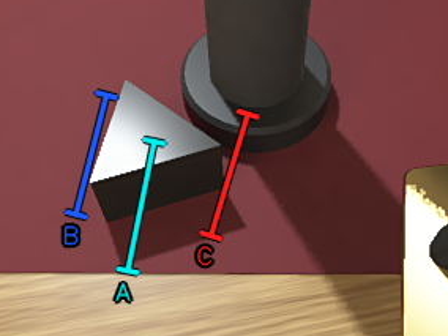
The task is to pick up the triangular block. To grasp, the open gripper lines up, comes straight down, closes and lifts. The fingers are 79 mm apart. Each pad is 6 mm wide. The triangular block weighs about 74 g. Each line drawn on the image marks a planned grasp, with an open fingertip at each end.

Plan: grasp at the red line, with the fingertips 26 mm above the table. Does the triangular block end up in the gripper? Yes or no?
No
